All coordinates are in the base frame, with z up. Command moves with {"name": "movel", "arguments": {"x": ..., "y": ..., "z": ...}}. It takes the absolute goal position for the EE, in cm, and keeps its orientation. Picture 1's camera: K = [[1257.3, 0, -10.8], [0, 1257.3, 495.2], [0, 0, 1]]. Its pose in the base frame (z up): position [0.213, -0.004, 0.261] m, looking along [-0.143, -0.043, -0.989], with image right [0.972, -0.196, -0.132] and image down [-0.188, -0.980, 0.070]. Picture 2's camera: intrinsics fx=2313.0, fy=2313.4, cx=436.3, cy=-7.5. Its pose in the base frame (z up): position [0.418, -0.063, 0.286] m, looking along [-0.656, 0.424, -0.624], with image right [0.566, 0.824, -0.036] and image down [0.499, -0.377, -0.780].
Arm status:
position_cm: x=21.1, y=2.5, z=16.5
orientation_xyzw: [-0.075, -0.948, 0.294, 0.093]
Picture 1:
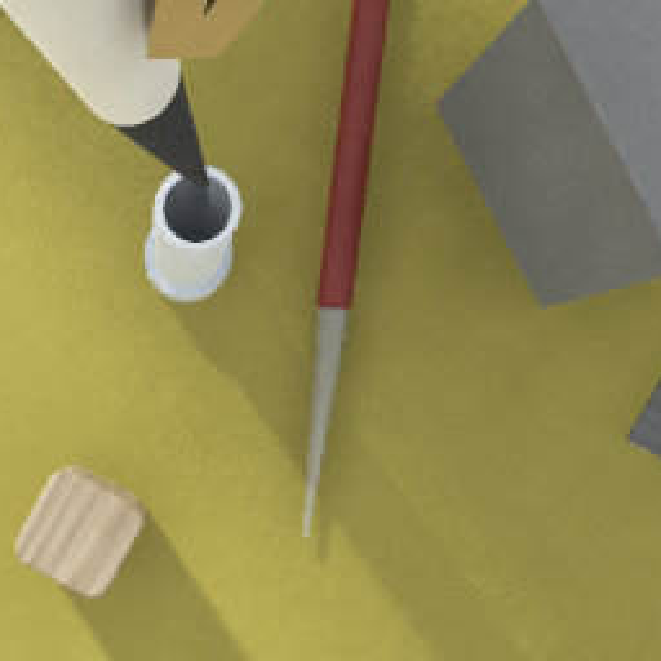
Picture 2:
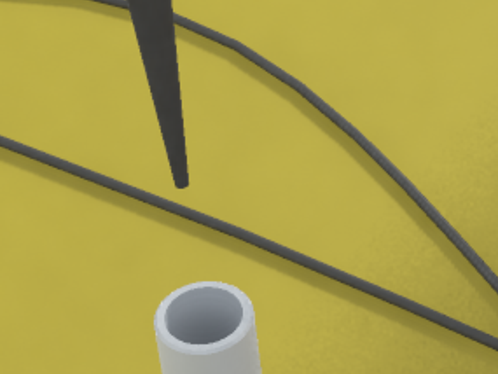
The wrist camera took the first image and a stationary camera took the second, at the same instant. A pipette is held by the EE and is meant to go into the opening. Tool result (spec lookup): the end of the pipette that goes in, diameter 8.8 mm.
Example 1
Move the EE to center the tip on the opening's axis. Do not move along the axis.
{"name": "movel", "arguments": {"x": 21.1, "y": 2.5, "z": 16.5}}
